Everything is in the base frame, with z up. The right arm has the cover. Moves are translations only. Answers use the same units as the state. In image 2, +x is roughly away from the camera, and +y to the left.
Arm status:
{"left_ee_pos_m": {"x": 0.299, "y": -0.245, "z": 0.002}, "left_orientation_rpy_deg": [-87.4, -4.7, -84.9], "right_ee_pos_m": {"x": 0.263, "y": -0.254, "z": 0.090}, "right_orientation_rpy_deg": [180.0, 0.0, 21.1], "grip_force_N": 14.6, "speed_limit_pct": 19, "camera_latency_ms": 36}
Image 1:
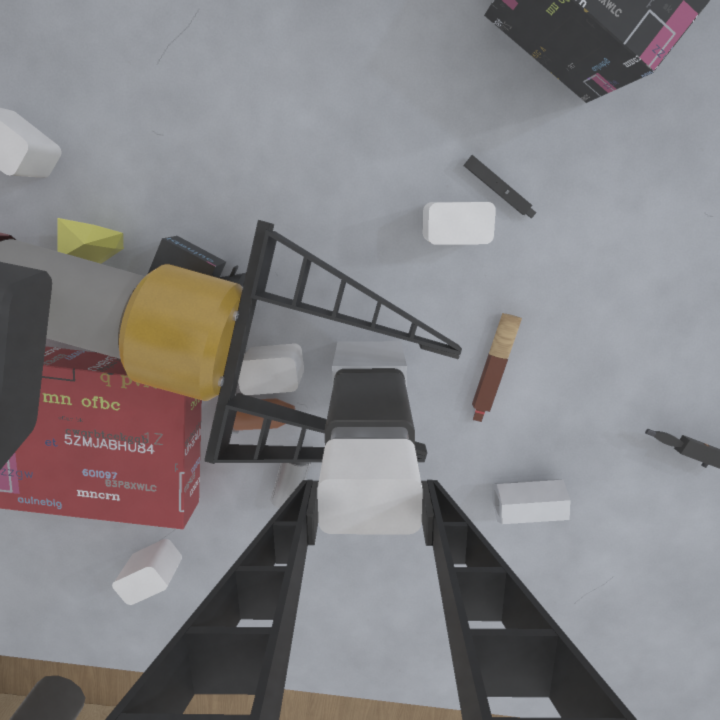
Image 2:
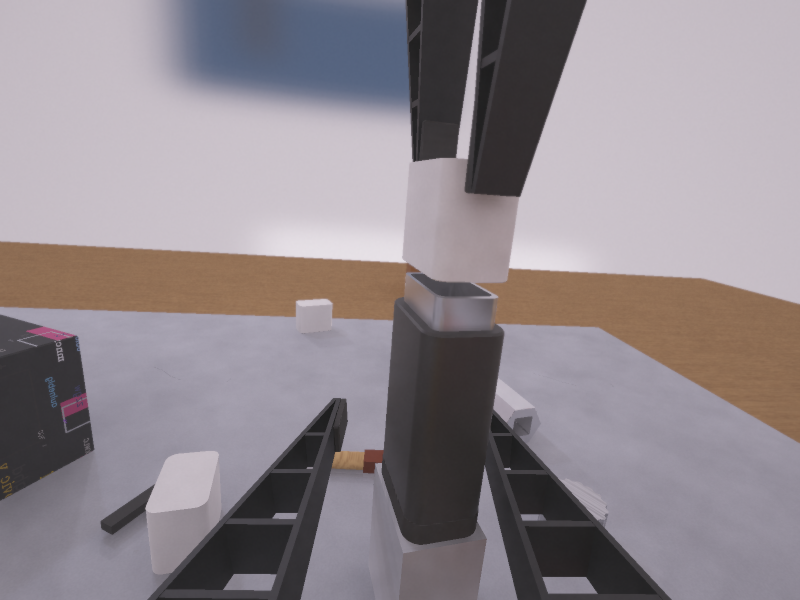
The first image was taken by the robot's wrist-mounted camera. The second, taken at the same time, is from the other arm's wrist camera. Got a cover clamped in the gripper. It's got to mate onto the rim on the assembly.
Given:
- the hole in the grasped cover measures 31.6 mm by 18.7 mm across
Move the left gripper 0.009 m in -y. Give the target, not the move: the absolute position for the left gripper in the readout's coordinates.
{"x": 0.299, "y": -0.254, "z": 0.002}
